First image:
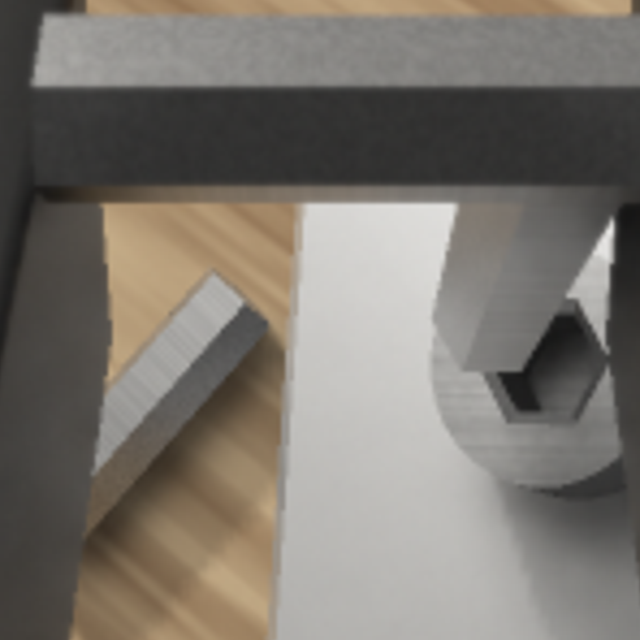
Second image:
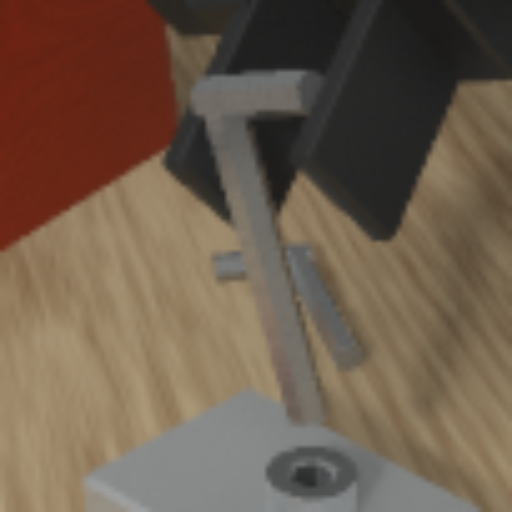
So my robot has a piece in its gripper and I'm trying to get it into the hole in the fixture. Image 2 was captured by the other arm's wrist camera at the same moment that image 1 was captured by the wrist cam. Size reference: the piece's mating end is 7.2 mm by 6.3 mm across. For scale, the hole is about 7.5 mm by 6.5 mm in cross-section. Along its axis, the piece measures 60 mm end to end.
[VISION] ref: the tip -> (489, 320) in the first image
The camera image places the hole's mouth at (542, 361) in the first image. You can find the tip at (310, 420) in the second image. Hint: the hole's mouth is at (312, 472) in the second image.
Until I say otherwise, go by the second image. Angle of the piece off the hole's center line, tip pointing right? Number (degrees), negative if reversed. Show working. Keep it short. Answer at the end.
Tip at (310, 420)
50 mm back along its center line: (232, 137)
If it were straight, that would be at (314, 157)
The difference has a component of 83.7 px left
At about 6.45 px/mm, that's 83.7 / 6.45 = 13.0 mm
Its rear end leans asin(13.0 / 50) = 15° that way, so its tip points right
Final answer: 15

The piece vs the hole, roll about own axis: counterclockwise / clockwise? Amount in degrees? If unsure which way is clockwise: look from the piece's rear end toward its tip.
3 degrees counterclockwise

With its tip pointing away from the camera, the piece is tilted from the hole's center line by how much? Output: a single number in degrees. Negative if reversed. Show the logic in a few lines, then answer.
If it were straight, the piece would be seen about 56° from end-on
It's seen about 72° from end-on
Its rear end leans 72 - 56 = 16° farther from the camera, so its tip points closer to the camera
Final answer: -16
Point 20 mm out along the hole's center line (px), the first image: (443, 311)
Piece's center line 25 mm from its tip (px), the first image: (516, 252)
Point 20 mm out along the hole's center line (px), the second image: (313, 376)
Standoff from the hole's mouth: 11.5 mm
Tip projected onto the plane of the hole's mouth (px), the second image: (309, 474)
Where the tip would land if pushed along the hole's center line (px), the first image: (542, 348)
